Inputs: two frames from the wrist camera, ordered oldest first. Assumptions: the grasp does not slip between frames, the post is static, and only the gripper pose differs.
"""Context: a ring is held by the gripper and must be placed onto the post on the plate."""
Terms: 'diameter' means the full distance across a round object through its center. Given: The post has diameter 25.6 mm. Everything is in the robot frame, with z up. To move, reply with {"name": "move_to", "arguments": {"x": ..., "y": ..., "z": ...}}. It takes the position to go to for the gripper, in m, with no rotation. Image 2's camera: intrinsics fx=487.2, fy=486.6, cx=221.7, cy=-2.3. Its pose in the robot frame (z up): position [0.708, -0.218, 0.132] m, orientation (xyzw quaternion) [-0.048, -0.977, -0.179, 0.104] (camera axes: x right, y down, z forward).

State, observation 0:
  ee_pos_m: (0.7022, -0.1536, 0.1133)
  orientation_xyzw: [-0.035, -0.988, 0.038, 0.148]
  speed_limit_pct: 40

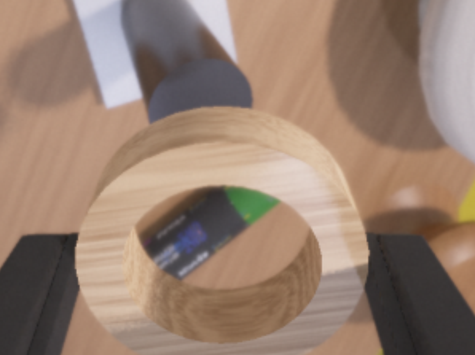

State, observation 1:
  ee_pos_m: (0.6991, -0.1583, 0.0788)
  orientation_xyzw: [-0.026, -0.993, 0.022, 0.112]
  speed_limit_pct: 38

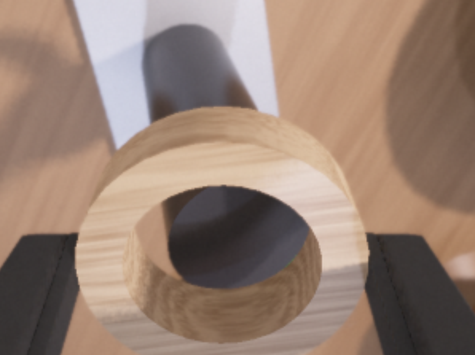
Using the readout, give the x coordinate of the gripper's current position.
0.6991 m

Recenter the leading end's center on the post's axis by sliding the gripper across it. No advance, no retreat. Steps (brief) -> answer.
Now at (0.6991, -0.1583, 0.0788)
Move by (-0.0039, 0.0093, 0.0000)
x: 0.6991 - 0.0039 = 0.6952
y: -0.1583 + 0.0093 = -0.1490
z: 0.0788 + 0.0000 = 0.0788
Answer: {"name": "move_to", "arguments": {"x": 0.6952, "y": -0.1490, "z": 0.0788}}

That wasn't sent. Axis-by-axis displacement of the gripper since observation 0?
(-0.0031, -0.0047, -0.0345)
